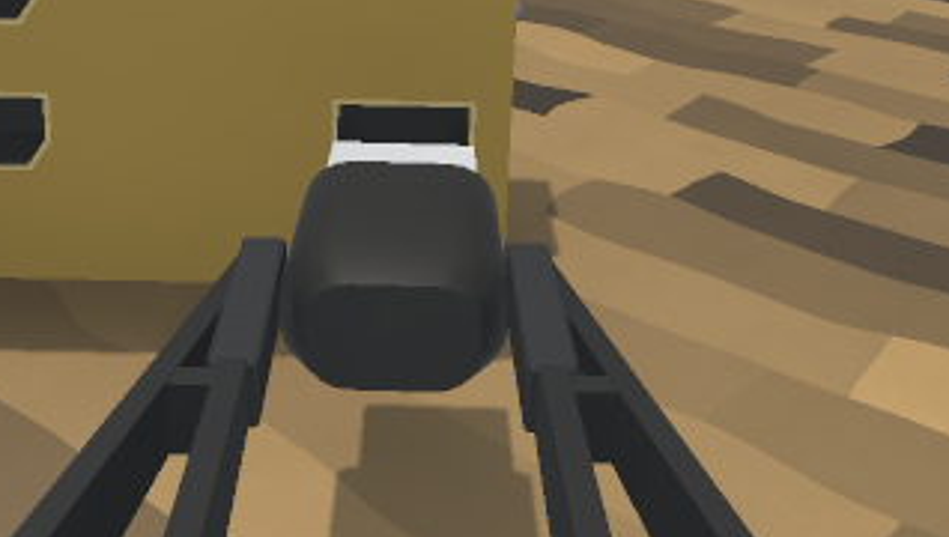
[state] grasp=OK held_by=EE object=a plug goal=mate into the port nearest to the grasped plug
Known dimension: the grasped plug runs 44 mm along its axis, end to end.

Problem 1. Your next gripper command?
It's lined up and straight, so guide it straight in.
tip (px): (402, 179)
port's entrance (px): (403, 140)
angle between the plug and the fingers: 2°
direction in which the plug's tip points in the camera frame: [0.02, -0.23, 0.97]
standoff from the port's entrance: 14.5 mm
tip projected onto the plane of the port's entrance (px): (403, 140)
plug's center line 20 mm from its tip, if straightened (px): (401, 244)
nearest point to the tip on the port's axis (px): (402, 178)
